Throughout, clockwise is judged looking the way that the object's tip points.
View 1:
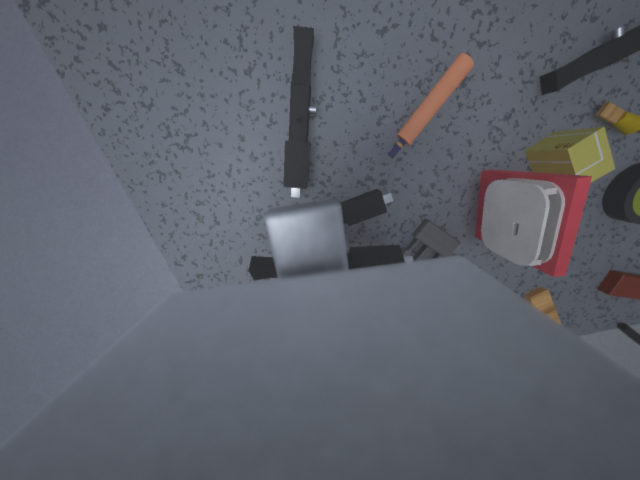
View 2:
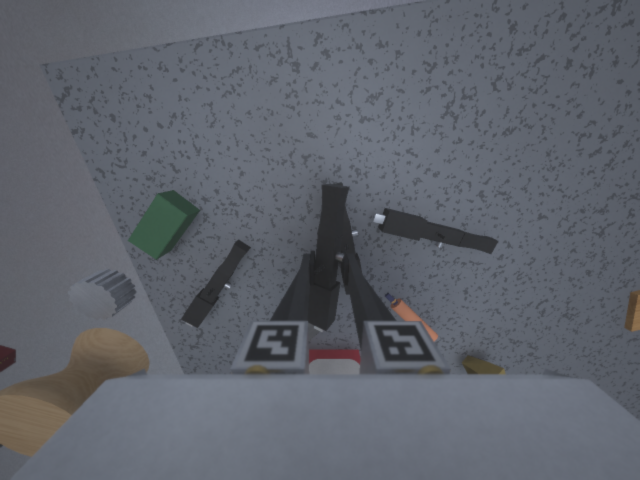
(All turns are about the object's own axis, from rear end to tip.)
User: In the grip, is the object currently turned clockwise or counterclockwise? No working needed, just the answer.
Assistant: Clockwise
